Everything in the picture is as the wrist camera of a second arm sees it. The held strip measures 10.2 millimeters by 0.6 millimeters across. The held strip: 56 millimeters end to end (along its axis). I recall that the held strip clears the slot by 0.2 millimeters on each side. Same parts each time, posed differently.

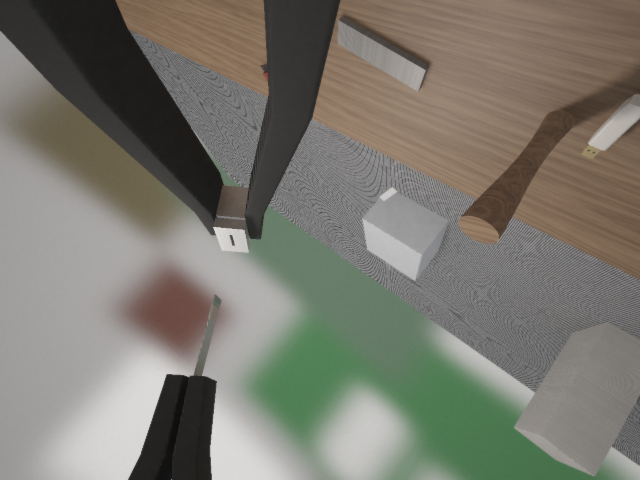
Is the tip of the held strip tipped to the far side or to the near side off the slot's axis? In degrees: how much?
near side, 6 degrees
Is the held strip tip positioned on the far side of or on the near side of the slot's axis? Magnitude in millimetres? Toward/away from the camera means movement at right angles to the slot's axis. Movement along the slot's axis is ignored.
near side, 4.9 mm
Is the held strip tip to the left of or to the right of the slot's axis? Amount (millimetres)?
left, 1.5 mm
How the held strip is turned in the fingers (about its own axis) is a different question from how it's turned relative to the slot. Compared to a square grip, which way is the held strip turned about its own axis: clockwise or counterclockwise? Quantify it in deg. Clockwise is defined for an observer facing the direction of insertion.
counterclockwise, 2 degrees
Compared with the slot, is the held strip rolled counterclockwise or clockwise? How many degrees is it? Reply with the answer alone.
counterclockwise, 2 degrees

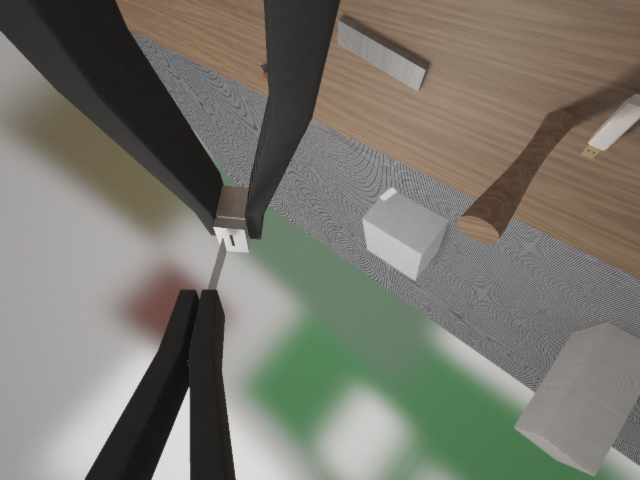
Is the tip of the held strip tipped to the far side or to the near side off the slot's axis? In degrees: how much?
far side, 9 degrees
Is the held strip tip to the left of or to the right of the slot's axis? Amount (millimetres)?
left, 3.1 mm
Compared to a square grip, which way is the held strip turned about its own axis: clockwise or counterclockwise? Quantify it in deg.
0 degrees
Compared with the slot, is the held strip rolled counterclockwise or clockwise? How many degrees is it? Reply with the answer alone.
counterclockwise, 2 degrees

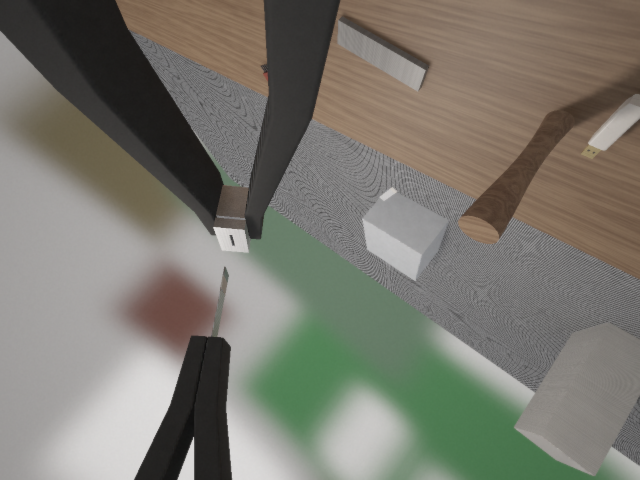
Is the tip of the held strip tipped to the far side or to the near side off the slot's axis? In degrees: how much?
0 degrees
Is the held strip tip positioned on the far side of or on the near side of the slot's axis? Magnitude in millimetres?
0.0 mm
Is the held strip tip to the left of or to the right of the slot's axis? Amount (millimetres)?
0.0 mm
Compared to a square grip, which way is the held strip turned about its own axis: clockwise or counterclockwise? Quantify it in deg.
0 degrees
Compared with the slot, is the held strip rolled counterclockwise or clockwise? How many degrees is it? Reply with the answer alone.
0 degrees

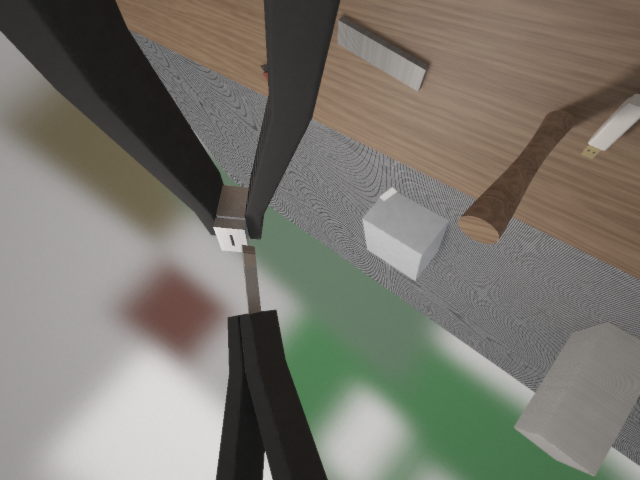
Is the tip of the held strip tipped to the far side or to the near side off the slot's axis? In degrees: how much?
near side, 15 degrees
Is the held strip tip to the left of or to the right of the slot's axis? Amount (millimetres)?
right, 7.5 mm
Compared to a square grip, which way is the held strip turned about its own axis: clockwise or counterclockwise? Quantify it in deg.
clockwise, 2 degrees
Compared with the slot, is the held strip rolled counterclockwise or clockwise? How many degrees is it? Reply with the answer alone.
counterclockwise, 29 degrees
